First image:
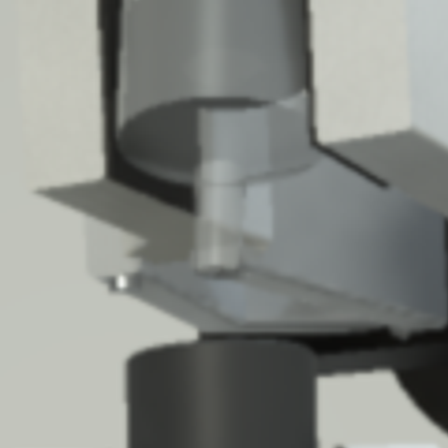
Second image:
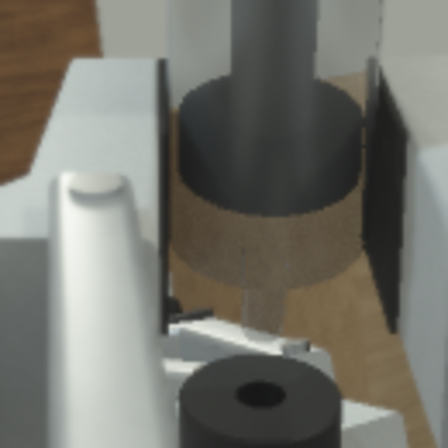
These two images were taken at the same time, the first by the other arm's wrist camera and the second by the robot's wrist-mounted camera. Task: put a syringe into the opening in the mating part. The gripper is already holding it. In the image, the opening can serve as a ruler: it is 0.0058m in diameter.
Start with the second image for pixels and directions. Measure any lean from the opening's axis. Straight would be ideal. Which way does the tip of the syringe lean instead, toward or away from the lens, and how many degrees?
Away from the lens, 8°
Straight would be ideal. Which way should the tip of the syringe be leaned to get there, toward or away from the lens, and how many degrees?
Toward the lens, 8°
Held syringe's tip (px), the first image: [217, 273]
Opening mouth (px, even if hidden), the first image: [220, 356]
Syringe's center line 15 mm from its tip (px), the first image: [222, 134]
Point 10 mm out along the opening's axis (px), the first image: [217, 257]
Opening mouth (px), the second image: [260, 394]
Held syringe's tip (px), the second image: [262, 331]
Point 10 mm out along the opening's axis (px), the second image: [262, 319]
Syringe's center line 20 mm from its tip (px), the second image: [268, 183]
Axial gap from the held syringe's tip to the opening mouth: 8.4 mm
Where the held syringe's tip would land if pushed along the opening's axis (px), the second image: [261, 395]
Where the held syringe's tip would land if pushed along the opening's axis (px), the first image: [219, 356]
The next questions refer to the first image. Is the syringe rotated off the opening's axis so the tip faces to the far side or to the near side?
Near side
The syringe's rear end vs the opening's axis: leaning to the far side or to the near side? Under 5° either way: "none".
Far side
